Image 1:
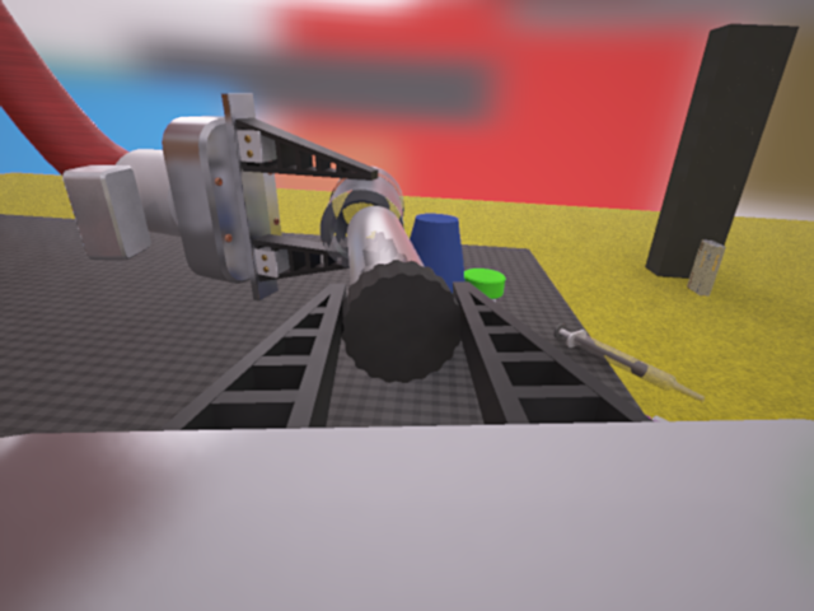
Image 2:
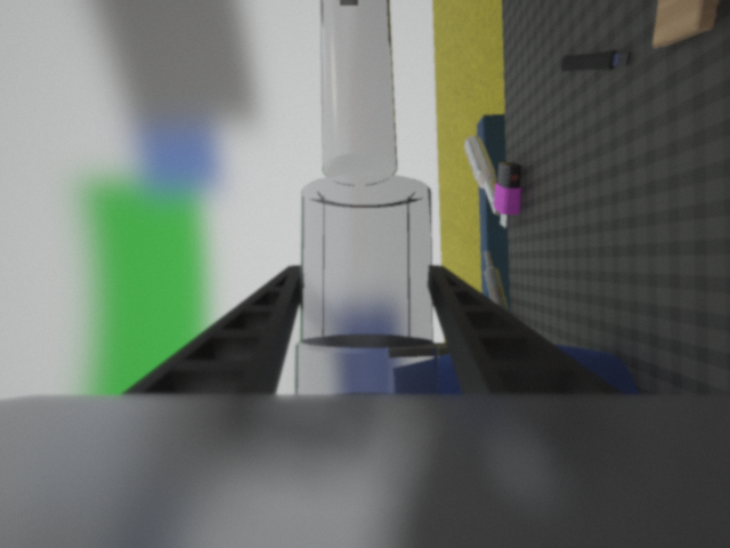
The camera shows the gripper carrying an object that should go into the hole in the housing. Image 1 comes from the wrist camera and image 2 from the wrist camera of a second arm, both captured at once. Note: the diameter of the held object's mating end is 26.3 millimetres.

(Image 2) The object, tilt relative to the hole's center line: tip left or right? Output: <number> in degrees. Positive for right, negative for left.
+1.6
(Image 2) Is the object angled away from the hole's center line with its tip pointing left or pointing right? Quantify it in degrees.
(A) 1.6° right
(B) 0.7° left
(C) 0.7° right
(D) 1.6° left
A
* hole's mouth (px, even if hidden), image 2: (366, 193)
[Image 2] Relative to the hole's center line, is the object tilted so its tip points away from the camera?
no
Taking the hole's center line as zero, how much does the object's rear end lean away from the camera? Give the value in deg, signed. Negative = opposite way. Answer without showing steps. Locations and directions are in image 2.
+5.8
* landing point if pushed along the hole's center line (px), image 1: (375, 228)
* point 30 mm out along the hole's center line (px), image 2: (365, 105)
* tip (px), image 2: (359, 172)
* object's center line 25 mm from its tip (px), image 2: (358, 107)
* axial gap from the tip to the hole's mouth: 9 mm
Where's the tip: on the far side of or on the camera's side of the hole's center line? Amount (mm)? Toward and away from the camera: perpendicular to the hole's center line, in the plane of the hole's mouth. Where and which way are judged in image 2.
7 mm to the far side
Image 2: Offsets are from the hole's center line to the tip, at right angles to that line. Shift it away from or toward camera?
Toward
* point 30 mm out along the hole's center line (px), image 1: (358, 250)
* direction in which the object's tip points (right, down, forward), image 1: [-0.12, -0.40, 0.91]
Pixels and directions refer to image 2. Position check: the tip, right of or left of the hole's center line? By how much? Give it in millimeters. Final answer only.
2 mm left
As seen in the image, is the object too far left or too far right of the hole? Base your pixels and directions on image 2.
Too far left
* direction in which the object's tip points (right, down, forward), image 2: [0.03, 0.99, -0.17]
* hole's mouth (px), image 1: (362, 232)
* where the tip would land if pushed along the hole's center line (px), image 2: (359, 198)
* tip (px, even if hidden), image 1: (374, 233)
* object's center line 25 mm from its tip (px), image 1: (378, 247)
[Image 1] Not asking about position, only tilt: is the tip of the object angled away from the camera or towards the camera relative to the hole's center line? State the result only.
away
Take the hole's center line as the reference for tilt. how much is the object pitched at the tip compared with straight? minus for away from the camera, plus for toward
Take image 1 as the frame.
-2.6°
